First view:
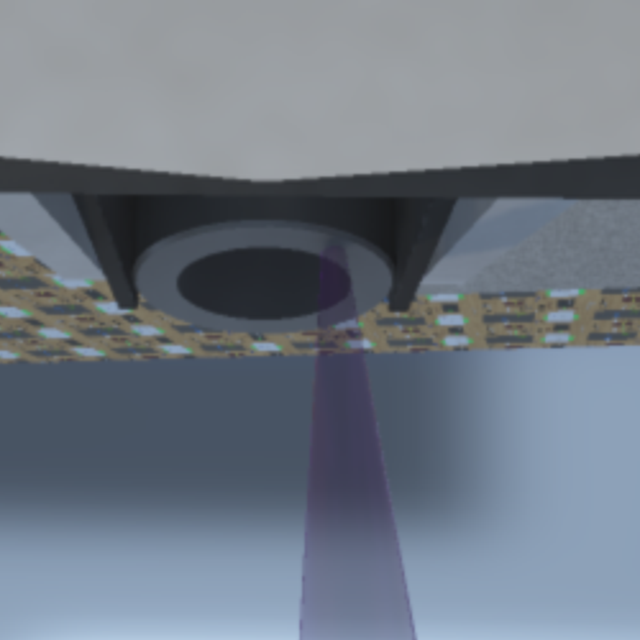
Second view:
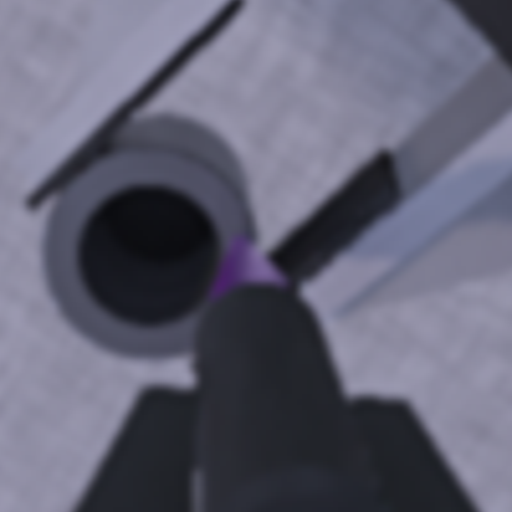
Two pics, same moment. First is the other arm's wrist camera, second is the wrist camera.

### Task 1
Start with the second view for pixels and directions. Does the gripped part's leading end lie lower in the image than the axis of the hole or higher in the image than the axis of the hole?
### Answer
higher
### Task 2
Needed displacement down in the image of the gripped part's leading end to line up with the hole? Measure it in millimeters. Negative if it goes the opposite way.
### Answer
1
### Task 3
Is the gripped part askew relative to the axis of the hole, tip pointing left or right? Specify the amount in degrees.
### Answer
left, 1°
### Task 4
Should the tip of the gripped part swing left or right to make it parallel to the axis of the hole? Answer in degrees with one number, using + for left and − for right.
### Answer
-1
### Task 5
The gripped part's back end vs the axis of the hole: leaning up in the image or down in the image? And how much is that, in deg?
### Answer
down, 2°
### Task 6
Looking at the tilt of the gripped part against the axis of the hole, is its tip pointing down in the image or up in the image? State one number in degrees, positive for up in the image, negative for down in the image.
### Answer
2
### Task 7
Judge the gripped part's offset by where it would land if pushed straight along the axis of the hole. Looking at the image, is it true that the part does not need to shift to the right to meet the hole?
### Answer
Yes
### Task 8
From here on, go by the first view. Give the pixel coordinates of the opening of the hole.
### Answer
(264, 286)
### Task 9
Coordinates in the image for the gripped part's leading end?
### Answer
(333, 251)
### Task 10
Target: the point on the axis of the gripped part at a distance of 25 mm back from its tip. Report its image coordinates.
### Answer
(352, 565)
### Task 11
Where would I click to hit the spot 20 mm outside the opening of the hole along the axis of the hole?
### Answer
(263, 515)
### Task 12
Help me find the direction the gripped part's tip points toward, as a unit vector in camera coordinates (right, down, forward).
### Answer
[-0.04, -0.96, 0.28]
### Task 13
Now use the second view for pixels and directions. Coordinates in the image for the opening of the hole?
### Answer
(149, 256)
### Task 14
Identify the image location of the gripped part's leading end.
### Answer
(240, 243)
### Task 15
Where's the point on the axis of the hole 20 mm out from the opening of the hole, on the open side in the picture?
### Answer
(139, 298)
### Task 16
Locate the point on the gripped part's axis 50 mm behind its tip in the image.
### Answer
(271, 405)
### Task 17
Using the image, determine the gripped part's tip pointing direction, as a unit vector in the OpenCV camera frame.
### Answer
[-0.08, -0.17, 0.98]
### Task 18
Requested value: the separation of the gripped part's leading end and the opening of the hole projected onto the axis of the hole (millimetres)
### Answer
0 mm
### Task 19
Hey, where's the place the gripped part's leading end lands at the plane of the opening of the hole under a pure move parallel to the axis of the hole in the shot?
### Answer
(240, 242)
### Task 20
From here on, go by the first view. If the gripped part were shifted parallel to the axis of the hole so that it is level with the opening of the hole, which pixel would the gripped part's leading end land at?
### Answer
(333, 246)
